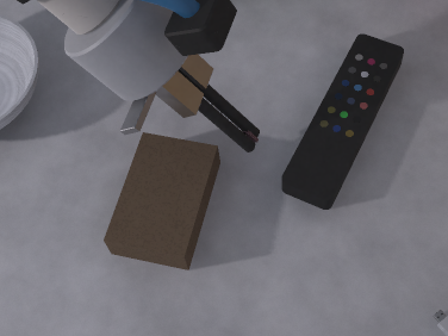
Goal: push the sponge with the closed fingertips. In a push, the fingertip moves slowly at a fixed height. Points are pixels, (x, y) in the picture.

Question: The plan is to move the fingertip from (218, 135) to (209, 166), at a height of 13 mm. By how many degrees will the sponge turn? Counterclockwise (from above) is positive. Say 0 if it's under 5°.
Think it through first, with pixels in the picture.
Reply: In the picture, it goes mostly down.
The center of mass is at (165, 199).
The push's line passes right of the center of mass.
Pushing down, right of the center of mass, turns it clockwise.
Answer: -8
